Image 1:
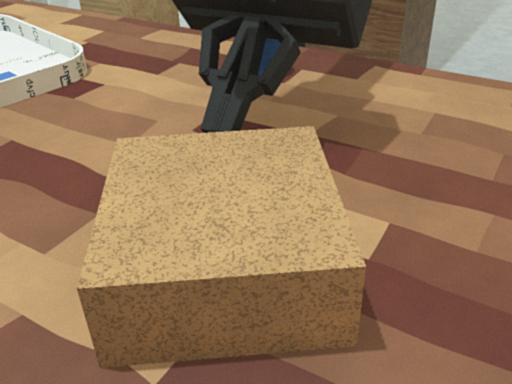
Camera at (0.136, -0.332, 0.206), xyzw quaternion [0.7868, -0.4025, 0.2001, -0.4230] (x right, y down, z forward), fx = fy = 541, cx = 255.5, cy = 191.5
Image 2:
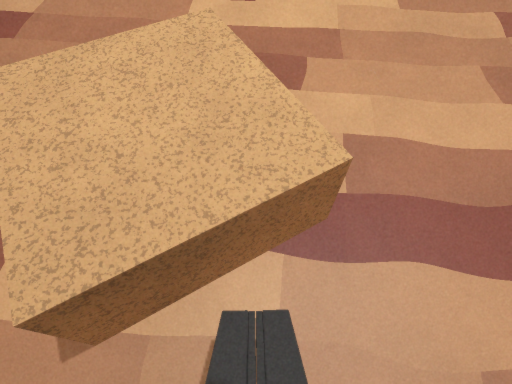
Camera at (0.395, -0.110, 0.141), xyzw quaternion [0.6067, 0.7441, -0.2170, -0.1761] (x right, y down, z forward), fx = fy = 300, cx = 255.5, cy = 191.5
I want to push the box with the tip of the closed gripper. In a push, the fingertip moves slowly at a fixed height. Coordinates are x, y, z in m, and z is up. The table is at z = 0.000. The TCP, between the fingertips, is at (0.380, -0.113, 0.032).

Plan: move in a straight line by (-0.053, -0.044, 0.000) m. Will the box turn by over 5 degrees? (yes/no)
no

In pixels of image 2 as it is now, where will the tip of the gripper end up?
(183, 178)

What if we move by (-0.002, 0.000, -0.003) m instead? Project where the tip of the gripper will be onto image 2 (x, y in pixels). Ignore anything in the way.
(257, 321)

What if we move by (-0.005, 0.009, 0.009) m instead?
(286, 311)

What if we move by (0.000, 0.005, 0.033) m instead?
(274, 309)

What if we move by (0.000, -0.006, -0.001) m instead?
(238, 324)

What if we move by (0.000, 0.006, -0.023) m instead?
(270, 339)
